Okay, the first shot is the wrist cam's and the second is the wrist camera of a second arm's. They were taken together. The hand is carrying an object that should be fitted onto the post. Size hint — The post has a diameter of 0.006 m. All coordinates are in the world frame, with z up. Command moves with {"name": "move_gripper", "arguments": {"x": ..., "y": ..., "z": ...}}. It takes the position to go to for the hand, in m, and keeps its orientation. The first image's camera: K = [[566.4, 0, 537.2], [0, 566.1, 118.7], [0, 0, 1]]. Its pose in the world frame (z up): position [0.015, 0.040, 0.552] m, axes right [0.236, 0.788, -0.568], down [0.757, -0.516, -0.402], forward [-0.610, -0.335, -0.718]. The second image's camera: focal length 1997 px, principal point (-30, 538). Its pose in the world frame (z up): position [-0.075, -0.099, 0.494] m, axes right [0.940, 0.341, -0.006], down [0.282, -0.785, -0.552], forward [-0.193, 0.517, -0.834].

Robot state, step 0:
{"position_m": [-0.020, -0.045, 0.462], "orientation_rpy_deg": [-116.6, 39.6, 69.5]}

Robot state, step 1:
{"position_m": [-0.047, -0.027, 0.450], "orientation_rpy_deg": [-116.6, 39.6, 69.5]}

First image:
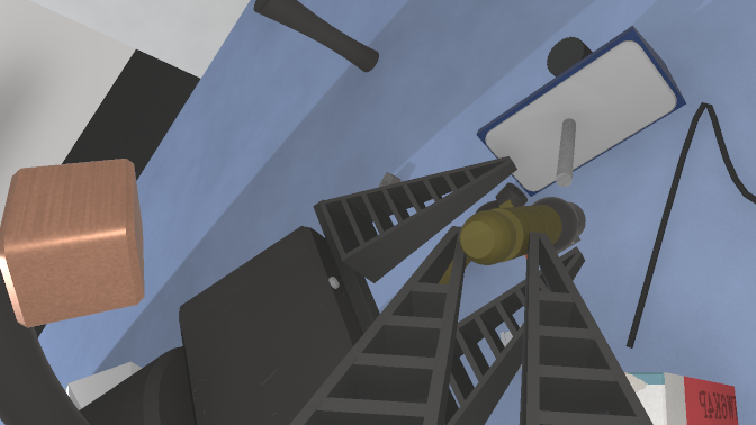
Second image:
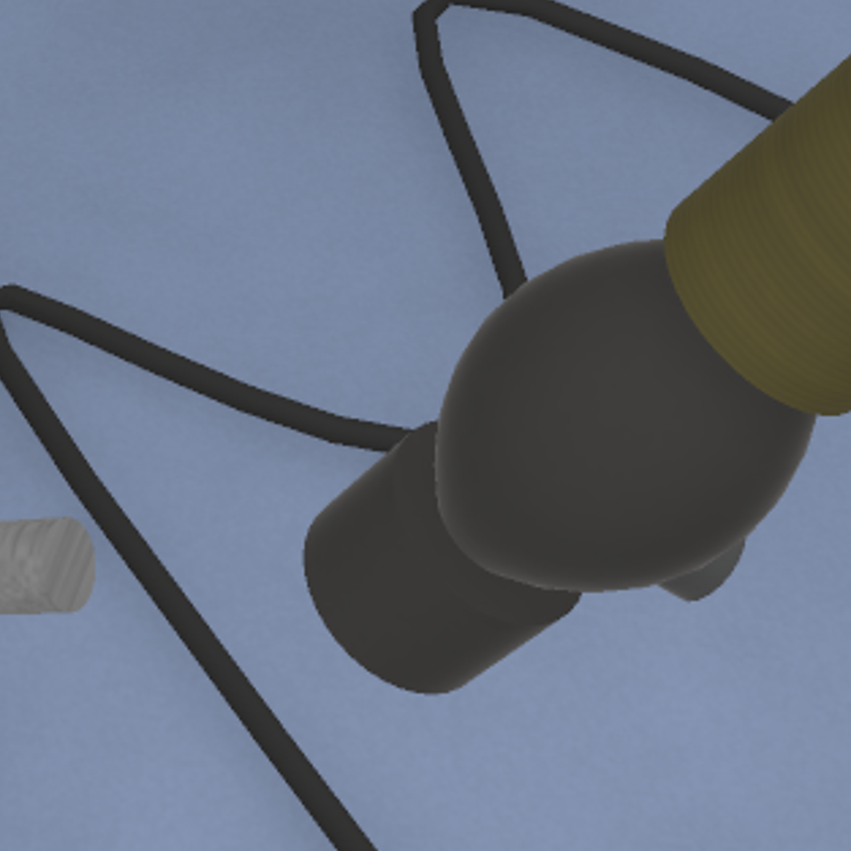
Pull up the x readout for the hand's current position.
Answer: -0.047
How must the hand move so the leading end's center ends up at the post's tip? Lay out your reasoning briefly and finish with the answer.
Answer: Now at [-0.047, -0.027, 0.450]
Move by [-0.019, 0.000, -0.007]
x: -0.047 - 0.019 = -0.066
y: -0.027 + 0.000 = -0.027
z: 0.450 - 0.007 = 0.443
So: {"name": "move_gripper", "arguments": {"x": -0.066, "y": -0.027, "z": 0.443}}
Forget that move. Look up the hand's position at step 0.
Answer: [-0.020, -0.045, 0.462]
